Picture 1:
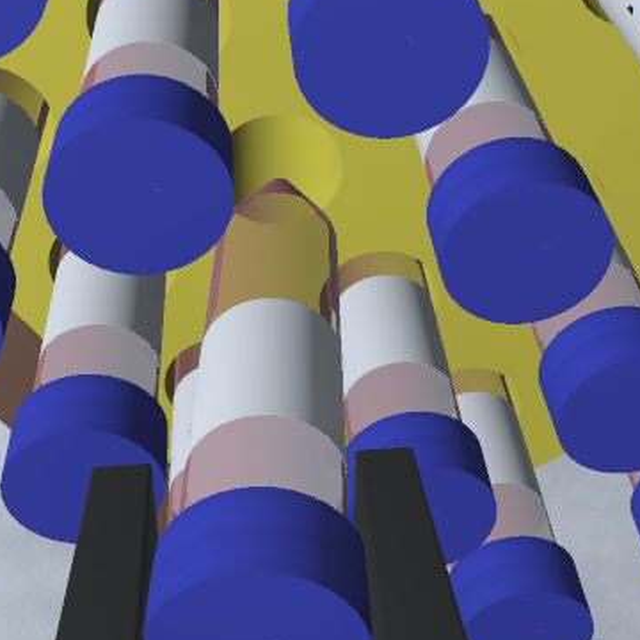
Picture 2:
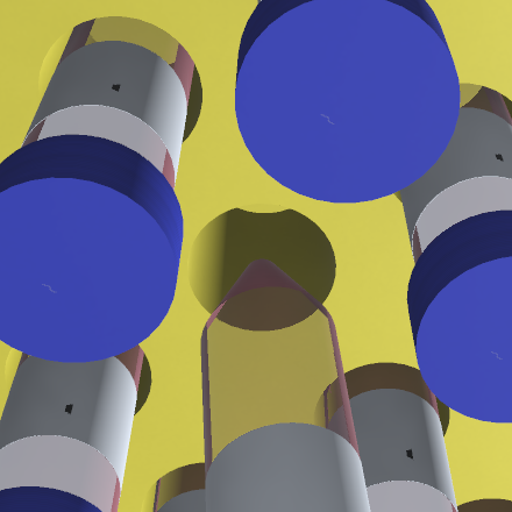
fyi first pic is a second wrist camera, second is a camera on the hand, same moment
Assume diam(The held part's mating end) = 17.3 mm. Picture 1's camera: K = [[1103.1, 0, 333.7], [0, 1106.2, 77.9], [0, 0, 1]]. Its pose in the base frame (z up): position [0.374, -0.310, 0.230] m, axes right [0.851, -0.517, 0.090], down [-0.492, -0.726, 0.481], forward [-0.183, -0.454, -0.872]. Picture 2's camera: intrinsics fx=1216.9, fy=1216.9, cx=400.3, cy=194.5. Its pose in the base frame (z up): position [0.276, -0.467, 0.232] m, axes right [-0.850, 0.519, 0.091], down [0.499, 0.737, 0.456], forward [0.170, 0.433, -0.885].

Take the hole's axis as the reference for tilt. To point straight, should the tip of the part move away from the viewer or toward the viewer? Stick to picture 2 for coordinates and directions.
away

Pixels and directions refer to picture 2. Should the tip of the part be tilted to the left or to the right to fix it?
The tip should be tilted to the right.

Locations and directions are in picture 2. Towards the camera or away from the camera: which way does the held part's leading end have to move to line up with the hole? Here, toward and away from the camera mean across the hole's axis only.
away

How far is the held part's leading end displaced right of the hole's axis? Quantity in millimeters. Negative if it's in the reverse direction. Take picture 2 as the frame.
-0.1
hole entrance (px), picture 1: [278, 171]
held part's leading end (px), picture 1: [279, 190]
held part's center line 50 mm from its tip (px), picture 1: [268, 409]
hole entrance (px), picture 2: [262, 269]
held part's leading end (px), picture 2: [261, 271]
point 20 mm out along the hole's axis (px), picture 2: [260, 350]
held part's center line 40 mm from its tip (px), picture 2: [284, 479]
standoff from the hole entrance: 3.2 mm
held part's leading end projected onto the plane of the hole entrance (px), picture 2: [261, 260]
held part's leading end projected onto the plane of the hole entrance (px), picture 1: [278, 178]
